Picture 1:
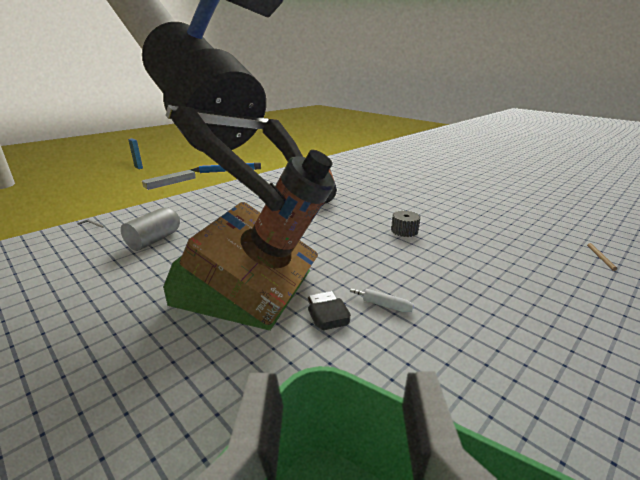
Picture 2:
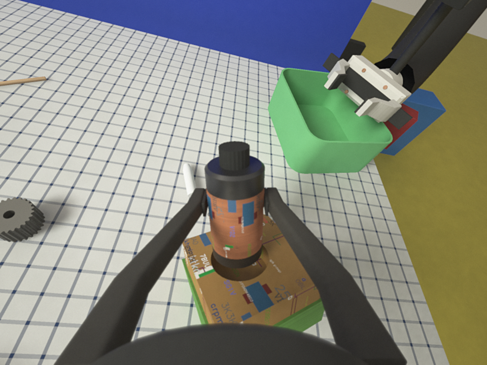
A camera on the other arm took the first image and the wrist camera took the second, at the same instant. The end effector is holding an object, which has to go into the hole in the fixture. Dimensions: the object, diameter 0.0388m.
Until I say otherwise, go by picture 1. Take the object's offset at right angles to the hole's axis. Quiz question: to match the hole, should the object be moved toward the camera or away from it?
Toward it

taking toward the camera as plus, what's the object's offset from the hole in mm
-1.4 mm
